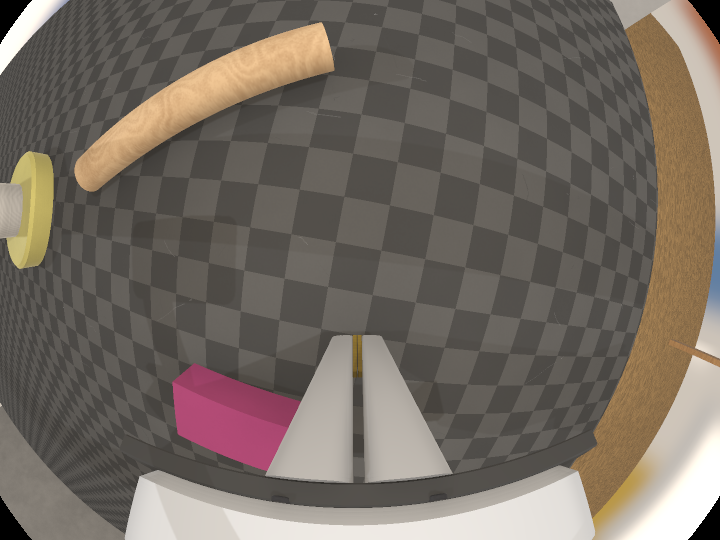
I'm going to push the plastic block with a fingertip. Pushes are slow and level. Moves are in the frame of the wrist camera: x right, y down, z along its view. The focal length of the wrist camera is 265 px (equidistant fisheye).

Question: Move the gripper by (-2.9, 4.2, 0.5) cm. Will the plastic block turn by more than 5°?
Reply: Yes.

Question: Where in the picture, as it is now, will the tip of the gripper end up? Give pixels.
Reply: (292, 422)
